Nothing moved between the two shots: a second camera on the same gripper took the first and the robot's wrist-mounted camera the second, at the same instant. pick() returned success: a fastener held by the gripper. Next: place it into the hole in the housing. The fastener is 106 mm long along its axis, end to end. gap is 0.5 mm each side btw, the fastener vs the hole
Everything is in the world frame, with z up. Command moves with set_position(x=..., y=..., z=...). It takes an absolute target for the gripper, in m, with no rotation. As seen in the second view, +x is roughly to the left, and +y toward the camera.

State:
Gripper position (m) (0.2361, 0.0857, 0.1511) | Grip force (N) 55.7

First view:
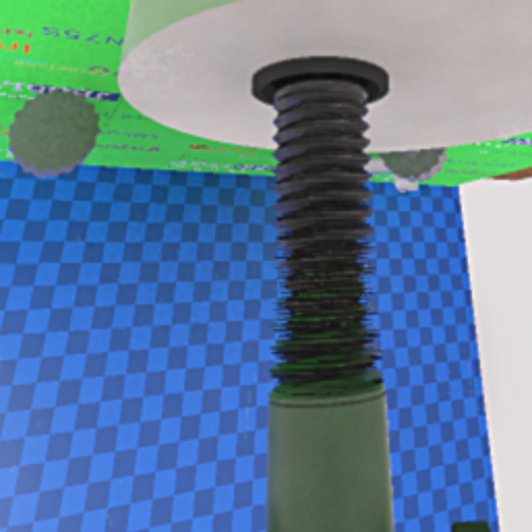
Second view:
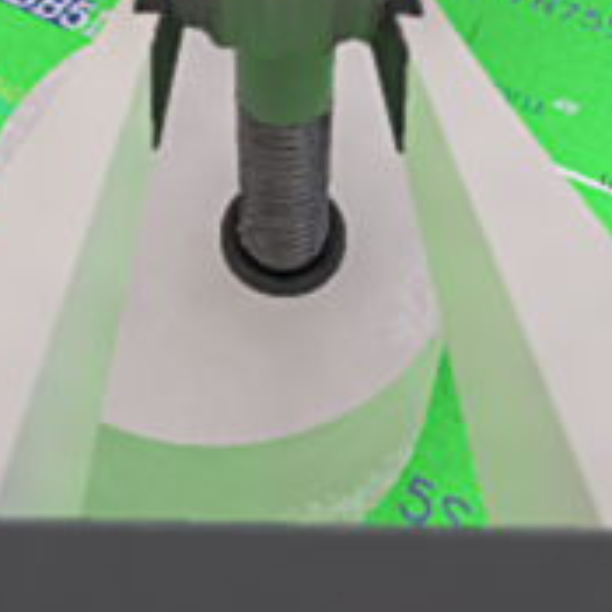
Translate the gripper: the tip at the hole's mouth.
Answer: set_position(x=0.2361, y=0.0856, z=0.1508)

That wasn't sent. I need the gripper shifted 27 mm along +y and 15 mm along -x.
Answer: set_position(x=0.2211, y=0.1127, z=0.1511)
